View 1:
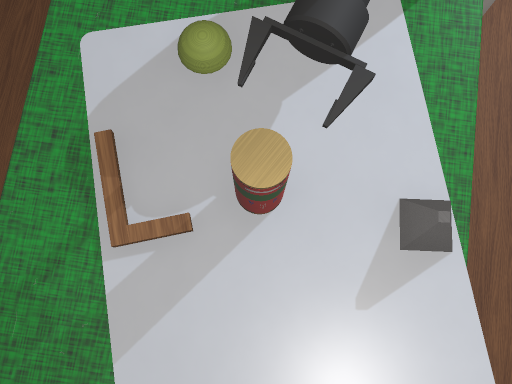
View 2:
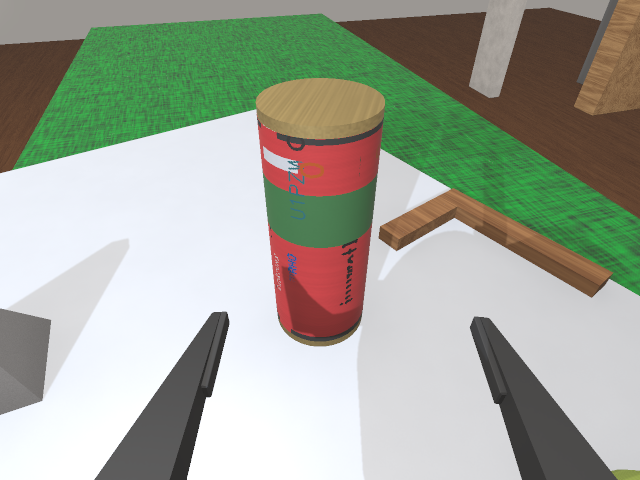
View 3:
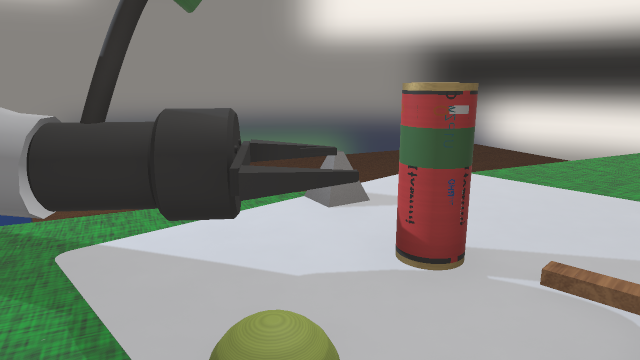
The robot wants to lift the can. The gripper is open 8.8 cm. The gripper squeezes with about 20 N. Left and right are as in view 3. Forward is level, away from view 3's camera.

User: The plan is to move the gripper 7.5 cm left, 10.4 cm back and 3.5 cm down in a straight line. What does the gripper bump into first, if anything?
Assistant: Nothing
